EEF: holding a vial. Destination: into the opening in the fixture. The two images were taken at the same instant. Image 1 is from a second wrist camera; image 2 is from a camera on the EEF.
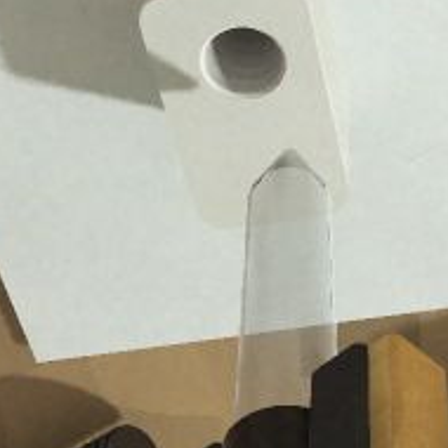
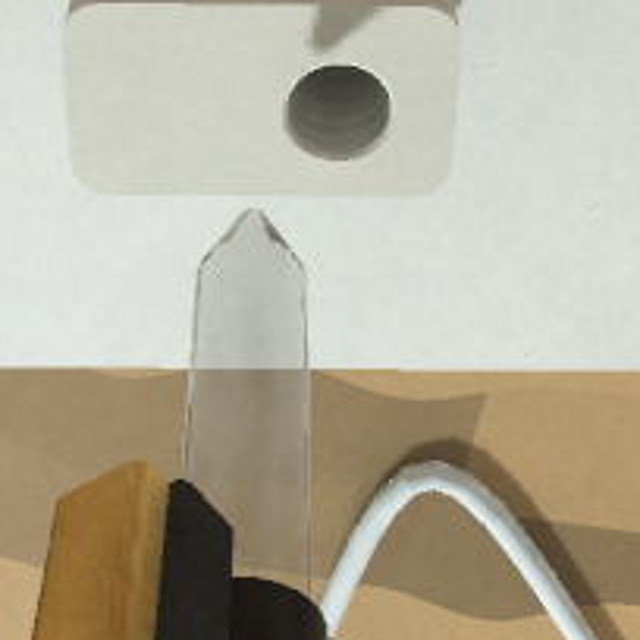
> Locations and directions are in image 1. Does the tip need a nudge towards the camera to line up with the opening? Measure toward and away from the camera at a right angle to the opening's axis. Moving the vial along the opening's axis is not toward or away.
Yes
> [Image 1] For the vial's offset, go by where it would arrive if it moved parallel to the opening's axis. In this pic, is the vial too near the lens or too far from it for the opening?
Too far
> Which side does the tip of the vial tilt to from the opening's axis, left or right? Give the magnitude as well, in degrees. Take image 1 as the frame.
Left, 2°
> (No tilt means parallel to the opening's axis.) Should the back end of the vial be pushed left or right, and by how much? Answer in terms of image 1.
Left, 2°
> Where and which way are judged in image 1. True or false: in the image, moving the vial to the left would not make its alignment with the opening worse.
True
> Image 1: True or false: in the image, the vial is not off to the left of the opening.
True
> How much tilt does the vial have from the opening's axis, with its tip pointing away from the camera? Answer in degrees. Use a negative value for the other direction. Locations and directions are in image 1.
1
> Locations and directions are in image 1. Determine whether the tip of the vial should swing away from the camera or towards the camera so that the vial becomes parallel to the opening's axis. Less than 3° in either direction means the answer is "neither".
neither
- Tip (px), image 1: (289, 156)
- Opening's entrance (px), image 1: (243, 63)
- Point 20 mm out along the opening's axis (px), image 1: (231, 135)
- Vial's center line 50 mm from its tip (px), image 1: (286, 407)
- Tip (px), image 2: (253, 218)
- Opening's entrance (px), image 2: (339, 112)
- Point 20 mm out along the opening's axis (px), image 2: (343, 208)
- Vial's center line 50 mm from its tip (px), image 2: (243, 573)
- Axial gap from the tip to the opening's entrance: 13.2 mm
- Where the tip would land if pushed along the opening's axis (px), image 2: (255, 155)
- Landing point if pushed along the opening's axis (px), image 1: (293, 108)
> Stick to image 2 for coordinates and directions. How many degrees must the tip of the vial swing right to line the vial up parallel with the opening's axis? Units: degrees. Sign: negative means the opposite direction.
0
